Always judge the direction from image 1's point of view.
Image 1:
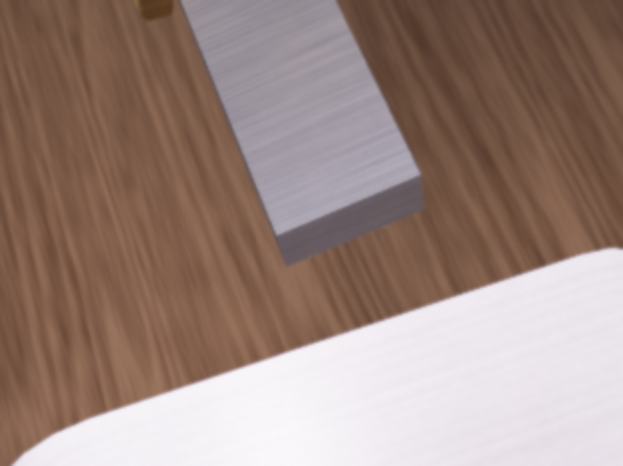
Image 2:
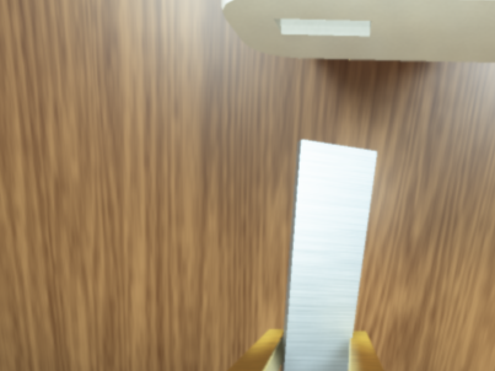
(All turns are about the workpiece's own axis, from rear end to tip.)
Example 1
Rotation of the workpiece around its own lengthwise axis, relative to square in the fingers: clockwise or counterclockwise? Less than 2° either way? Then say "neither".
Counterclockwise

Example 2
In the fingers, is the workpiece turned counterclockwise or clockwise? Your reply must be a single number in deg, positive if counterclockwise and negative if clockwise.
16

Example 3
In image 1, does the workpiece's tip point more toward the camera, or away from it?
Toward
